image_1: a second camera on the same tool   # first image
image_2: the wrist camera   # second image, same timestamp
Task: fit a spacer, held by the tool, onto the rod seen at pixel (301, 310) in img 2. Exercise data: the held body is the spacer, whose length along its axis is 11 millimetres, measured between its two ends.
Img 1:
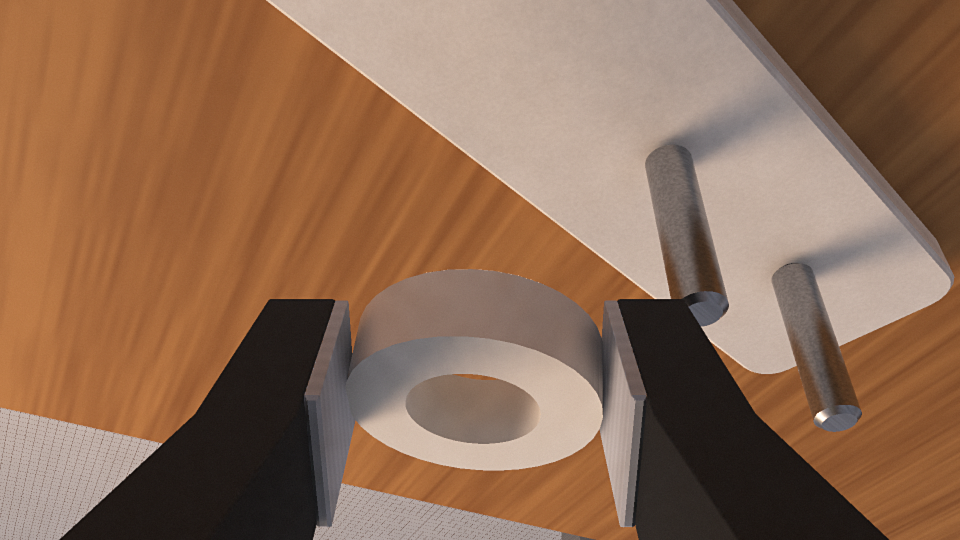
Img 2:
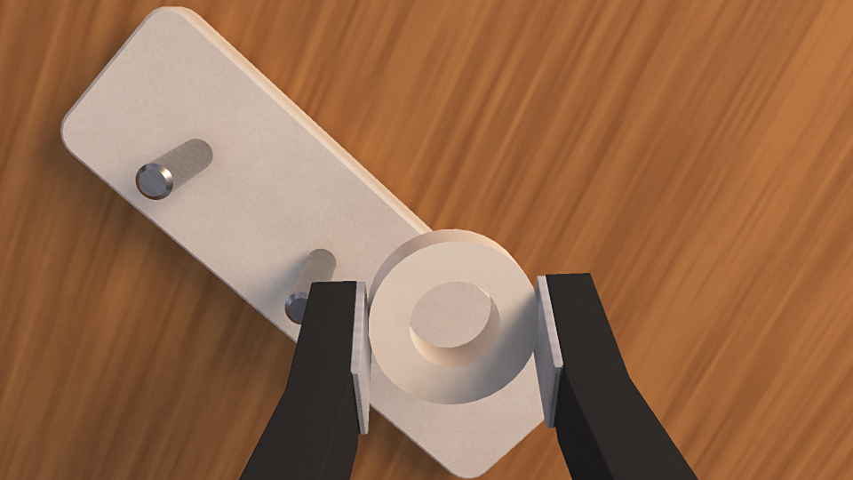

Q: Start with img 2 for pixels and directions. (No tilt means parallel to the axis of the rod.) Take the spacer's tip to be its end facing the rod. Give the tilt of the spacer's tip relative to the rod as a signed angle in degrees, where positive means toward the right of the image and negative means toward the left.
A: -5°
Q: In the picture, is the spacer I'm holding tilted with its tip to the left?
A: Yes
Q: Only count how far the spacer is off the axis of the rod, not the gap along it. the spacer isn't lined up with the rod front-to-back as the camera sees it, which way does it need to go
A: back, away from the camera
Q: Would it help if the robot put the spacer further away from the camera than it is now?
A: Yes
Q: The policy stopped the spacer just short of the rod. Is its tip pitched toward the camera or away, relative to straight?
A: Its tip is pitched away from the camera.
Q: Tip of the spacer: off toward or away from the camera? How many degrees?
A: Away, 3°
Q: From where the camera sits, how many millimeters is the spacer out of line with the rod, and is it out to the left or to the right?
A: 31 mm, to the right
